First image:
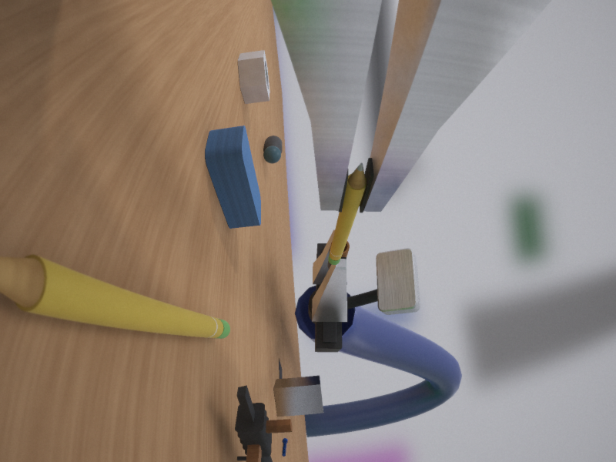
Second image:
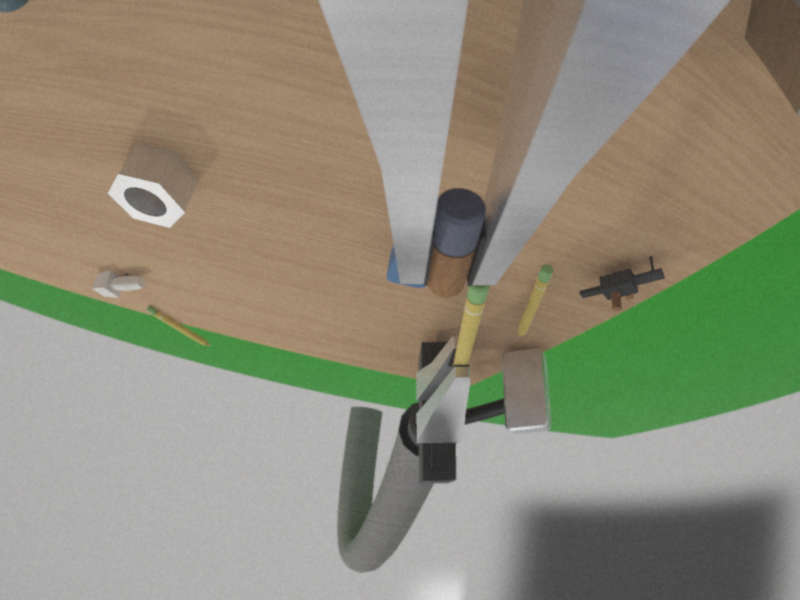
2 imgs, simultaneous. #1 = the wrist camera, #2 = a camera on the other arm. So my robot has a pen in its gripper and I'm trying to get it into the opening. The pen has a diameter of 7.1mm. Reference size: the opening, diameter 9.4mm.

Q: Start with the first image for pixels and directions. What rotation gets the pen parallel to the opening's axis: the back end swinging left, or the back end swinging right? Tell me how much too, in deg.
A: left, 1.5°

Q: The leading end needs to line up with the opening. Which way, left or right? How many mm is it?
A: right, 1.9 mm

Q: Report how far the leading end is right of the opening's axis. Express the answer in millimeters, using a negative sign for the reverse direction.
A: -1.9

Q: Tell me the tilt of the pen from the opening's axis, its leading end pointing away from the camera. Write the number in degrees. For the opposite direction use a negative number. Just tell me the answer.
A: 3.3

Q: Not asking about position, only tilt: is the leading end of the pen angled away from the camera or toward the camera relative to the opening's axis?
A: away

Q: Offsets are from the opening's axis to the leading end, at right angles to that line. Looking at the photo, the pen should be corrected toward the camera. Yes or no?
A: No

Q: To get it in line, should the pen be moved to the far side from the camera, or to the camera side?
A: To the far side from the camera, 13.8 mm.
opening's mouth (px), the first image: [340, 245]
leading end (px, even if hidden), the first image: [334, 259]
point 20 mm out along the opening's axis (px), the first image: [343, 232]
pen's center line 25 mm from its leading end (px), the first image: [338, 245]
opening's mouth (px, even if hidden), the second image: [445, 281]
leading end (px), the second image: [480, 282]
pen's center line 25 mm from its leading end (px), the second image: [472, 314]
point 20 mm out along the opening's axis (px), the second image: [439, 309]
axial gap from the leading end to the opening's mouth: 9.0 mm
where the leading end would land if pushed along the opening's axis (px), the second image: [484, 268]
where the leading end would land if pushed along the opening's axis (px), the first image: [332, 264]
